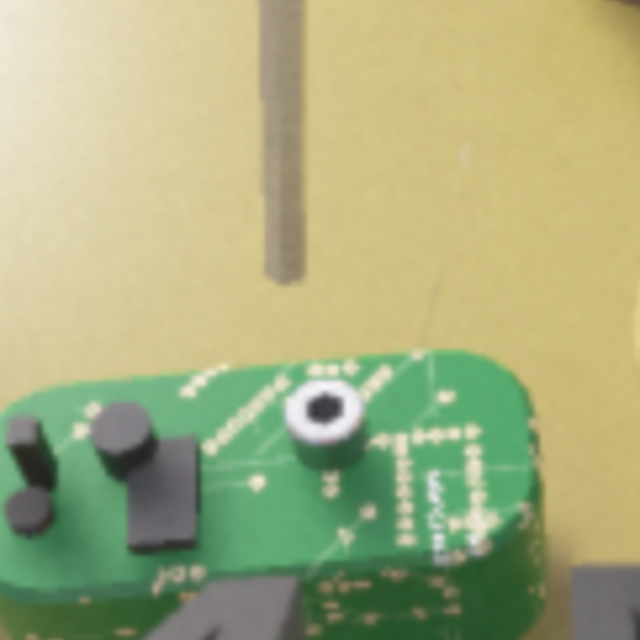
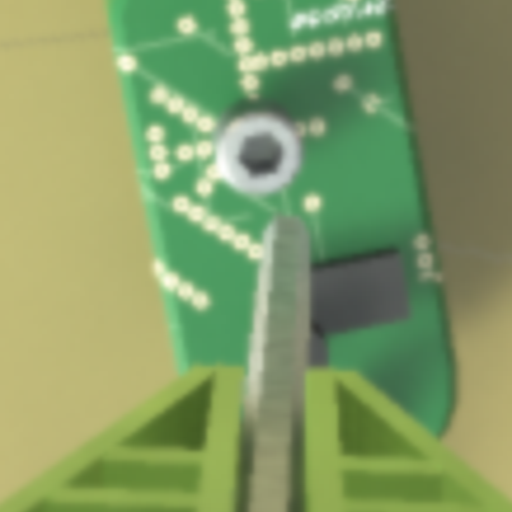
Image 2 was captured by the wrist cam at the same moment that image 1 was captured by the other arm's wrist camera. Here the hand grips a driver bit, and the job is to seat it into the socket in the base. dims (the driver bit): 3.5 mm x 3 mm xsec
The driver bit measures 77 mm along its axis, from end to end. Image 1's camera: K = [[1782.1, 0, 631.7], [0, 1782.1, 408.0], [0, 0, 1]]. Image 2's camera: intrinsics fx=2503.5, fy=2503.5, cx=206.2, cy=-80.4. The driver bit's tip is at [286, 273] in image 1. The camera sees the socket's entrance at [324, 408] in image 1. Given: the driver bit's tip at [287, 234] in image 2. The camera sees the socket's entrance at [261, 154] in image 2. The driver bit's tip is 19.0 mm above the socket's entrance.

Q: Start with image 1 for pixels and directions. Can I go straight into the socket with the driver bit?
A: No. Tilt the driver bit's back end 8° left and 4° to the near side, pivoting on its tip. Twist it 12° counterclockwise, as seen from its back end. Shift the driver bit 0.5 mm right. Then push it straight in.
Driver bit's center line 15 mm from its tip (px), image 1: [284, 127]
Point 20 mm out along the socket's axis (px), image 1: [291, 264]
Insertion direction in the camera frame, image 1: [-0.01, 0.57, 0.82]
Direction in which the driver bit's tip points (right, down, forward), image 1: [-0.13, 0.66, 0.74]
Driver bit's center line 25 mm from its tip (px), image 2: [282, 314]
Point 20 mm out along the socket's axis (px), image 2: [287, 232]
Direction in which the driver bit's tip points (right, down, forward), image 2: [0.05, -0.08, 1.00]
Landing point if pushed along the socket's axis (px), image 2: [261, 161]
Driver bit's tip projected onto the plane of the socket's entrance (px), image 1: [317, 409]
